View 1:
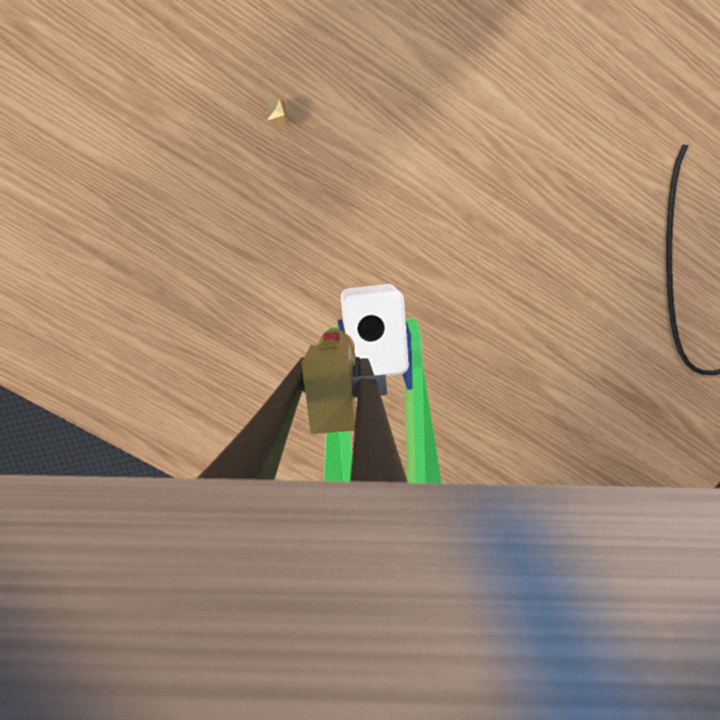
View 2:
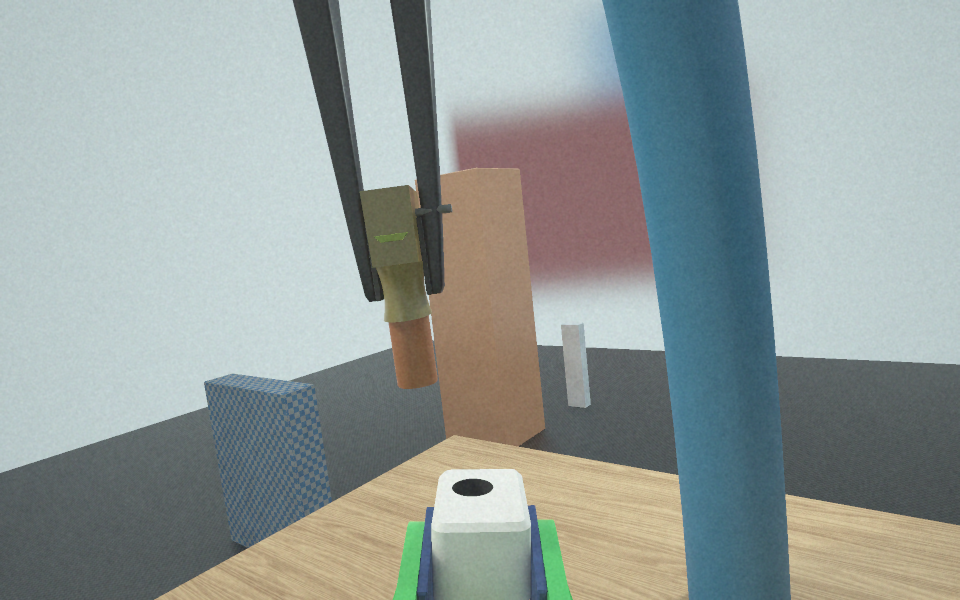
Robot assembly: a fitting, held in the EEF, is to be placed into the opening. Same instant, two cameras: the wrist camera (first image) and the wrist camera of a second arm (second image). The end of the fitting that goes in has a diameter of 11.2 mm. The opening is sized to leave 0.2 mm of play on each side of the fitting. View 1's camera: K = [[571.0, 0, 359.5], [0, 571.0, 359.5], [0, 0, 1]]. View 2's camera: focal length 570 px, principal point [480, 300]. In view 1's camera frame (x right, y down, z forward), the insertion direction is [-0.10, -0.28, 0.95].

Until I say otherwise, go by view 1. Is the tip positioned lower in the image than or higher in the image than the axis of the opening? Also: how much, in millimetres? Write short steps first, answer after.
Tip at [339, 346], opening at [371, 328]
Gap along the axis ≈ 29.5 mm
Pushed straight in, it lands at [335, 328]
Its miss has a component of 1.1 px up in the image
Scale that way ≈ 2.37 px/mm
Offset = 1.1 / 2.37 = 0.5 mm
Answer: 0.5 mm higher
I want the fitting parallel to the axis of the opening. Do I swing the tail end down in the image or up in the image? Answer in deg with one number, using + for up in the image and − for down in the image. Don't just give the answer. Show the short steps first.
Tip at [339, 346]
50 mm back along its center line: [329, 393]
If it were straight, that would be at [351, 393]
The difference has a component of 0.6 px up in the image
At about 3.41 px/mm, that's 0.6 / 3.41 = 0.2 mm
Its tail end leans asin(0.2 / 50) = 0° that way
Answer: 0
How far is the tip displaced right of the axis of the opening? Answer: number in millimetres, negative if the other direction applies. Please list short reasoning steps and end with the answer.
Tip at [339, 346], opening at [371, 328]
Gap along the axis ≈ 29.5 mm
Pushed straight in, it lands at [335, 328]
Its miss has a component of 36.0 px left
Scale that way ≈ 2.42 px/mm
Offset = 36.0 / 2.42 = 14.9 mm
Answer: -14.9
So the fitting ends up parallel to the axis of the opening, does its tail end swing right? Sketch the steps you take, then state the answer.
Tip at [339, 346]
50 mm back along its center line: [329, 393]
If it were straight, that would be at [351, 393]
The difference has a component of 21.2 px left
At about 3.61 px/mm, that's 21.2 / 3.61 = 5.9 mm
Its tail end leans asin(5.9 / 50) = 7° that way, so its tip points right
Answer: yes
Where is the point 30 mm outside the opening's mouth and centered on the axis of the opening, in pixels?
[380, 347]
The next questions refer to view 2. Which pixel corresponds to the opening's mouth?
[472, 487]
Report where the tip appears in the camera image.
[418, 383]
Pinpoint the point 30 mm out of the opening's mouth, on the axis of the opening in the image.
[470, 382]
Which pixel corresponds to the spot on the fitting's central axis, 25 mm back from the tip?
[405, 294]
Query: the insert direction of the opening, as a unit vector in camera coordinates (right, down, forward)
[0.01, 0.99, 0.11]
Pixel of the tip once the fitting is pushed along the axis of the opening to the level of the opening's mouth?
[420, 485]
